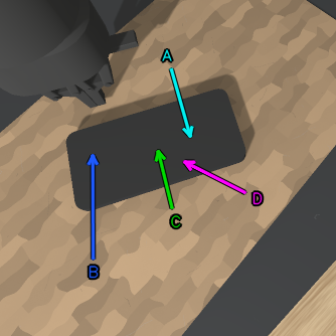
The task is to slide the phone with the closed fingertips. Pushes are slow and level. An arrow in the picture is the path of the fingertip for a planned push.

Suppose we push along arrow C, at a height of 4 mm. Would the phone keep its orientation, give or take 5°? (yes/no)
yes
